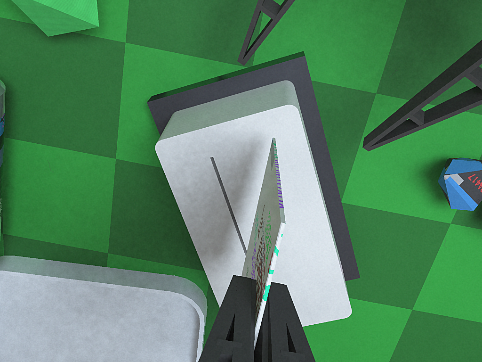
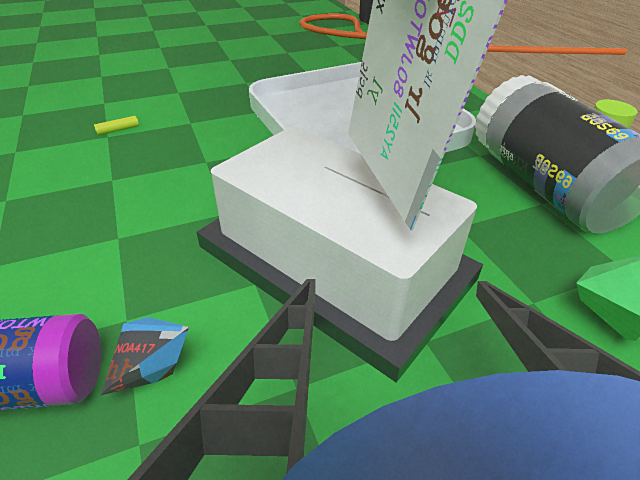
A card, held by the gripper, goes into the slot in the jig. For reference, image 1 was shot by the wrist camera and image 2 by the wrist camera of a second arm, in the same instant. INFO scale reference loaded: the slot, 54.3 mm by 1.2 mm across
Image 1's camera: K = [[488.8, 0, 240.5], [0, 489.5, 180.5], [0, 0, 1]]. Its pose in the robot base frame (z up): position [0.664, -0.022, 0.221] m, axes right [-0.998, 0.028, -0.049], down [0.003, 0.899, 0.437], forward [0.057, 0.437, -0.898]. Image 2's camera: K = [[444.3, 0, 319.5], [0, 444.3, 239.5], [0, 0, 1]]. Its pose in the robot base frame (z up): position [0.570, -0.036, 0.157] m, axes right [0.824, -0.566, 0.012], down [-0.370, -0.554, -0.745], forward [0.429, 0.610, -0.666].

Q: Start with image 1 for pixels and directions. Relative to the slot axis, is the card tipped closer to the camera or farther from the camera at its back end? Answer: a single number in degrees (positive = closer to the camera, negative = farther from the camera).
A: 10.3
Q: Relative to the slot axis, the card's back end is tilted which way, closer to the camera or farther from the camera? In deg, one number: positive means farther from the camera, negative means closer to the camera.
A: -10.3
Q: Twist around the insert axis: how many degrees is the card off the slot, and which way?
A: 28.3°, clockwise
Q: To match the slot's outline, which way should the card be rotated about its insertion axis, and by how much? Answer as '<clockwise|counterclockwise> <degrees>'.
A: counterclockwise 28.3
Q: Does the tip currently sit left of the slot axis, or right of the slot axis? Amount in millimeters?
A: 9.7 mm right
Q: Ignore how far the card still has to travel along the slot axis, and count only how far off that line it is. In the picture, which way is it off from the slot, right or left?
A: right
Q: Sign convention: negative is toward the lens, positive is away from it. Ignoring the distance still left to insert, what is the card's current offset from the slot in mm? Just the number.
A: -14.1
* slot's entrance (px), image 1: [232, 215]
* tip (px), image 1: [257, 208]
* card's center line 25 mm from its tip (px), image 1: [257, 233]
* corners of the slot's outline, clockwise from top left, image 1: [211, 160], [214, 159], [251, 265], [249, 265]
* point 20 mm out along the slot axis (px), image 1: [229, 241]
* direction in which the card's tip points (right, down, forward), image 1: [0.05, -0.27, 0.96]
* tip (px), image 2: [377, 178]
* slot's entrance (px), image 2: [373, 189]
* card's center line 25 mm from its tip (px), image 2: [392, 122]
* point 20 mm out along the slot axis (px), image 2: [378, 148]
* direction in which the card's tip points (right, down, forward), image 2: [-0.11, 0.63, 0.77]
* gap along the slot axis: 17.3 mm
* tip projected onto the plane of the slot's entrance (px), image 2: [373, 214]
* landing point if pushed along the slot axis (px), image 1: [258, 187]
